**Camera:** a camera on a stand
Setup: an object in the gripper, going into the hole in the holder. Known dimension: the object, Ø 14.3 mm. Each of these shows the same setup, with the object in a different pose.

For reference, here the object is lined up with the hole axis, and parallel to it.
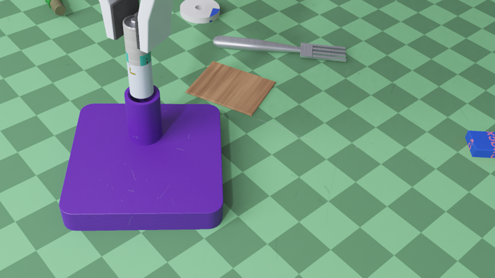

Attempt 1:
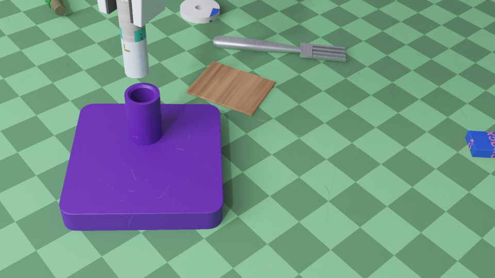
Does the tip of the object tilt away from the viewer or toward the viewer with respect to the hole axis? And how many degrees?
Toward, 4°
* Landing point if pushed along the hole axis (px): (139, 94)

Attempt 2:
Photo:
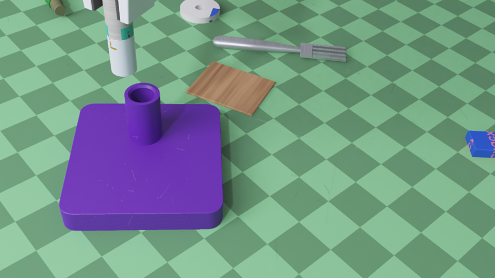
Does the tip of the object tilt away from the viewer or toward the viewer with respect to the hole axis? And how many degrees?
0°
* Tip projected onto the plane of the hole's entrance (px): (128, 106)

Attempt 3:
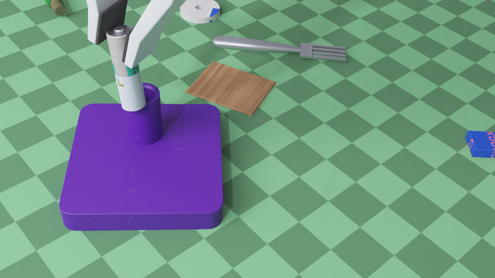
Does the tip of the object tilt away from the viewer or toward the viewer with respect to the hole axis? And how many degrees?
Toward, 5°
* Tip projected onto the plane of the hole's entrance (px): (134, 105)

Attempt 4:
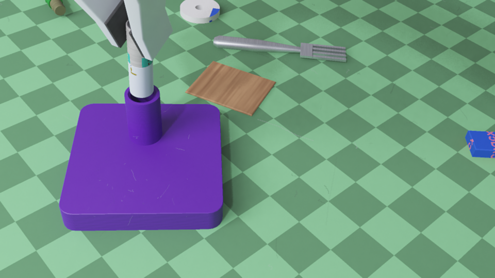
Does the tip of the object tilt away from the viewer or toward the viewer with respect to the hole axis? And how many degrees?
Away, 5°
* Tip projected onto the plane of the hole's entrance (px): (142, 93)

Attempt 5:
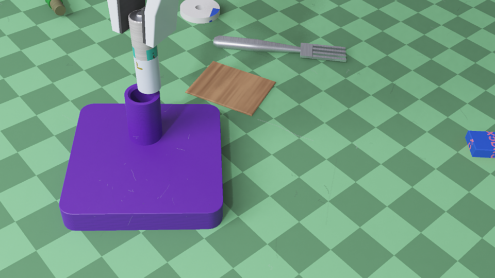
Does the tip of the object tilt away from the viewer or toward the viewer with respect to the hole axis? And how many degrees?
Toward, 2°
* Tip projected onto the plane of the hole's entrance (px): (150, 91)

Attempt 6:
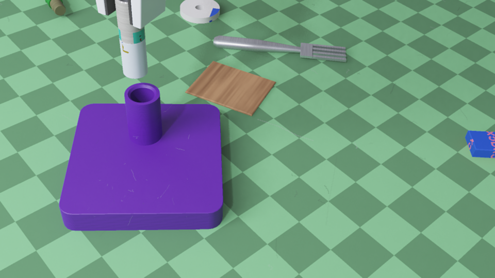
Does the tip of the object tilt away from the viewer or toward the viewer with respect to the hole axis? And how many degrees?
0°
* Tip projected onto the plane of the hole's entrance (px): (138, 97)

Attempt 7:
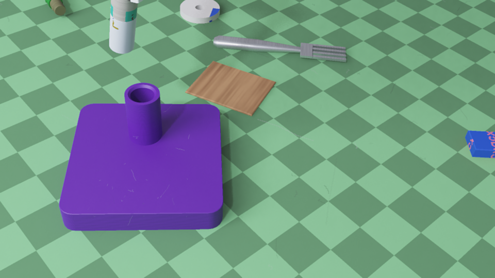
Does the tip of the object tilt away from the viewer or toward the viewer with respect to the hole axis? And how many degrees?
Away, 9°
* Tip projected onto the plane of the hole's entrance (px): (126, 87)
